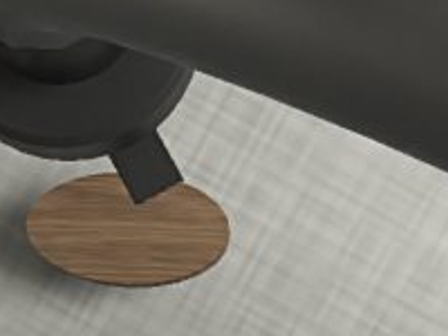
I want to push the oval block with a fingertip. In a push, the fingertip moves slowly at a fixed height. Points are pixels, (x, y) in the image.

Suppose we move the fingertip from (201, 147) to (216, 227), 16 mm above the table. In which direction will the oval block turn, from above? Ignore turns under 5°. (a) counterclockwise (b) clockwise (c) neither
b
